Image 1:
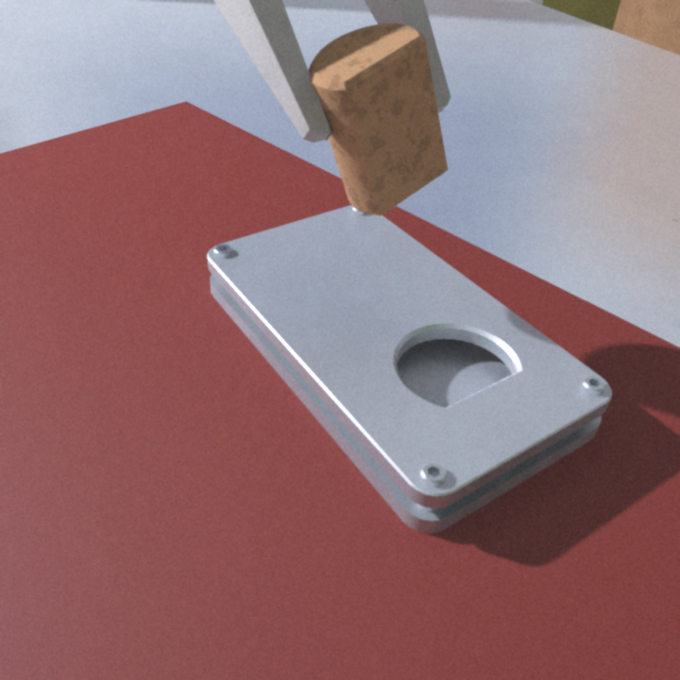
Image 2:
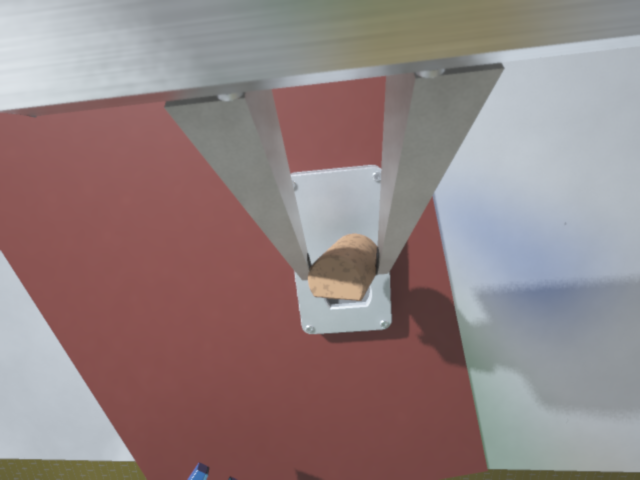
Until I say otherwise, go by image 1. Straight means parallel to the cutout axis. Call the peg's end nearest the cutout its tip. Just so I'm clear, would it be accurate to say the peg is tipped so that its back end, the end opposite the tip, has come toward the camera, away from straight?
Yes
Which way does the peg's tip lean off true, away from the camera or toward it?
Away
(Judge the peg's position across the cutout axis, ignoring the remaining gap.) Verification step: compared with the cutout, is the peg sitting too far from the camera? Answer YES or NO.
YES
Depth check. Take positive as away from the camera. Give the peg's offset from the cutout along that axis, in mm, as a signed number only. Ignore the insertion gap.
+33.2
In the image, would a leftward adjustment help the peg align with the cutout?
No
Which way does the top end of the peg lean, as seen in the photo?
Left
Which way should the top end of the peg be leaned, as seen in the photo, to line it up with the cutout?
Right
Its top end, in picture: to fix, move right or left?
right
